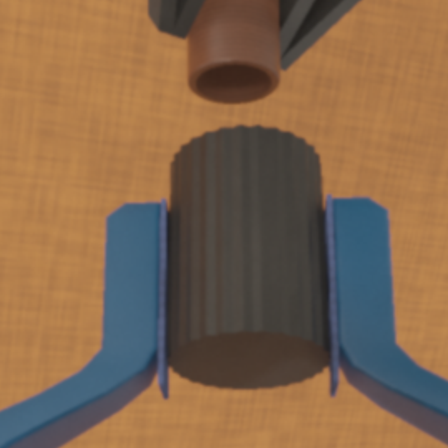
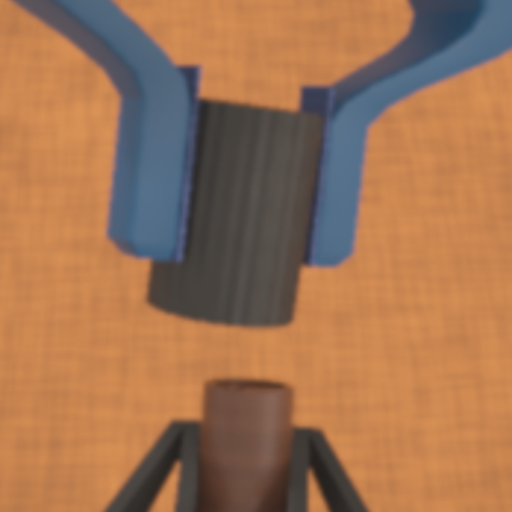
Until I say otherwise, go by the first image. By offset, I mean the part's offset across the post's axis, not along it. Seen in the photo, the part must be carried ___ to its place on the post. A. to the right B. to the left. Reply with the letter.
B
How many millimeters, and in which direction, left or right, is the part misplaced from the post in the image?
1.3 mm, right
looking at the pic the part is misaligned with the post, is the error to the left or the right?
to the right
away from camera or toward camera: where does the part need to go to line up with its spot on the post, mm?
toward camera, 5.6 mm
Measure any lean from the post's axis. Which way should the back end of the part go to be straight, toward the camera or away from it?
Away from the camera, by 9°.
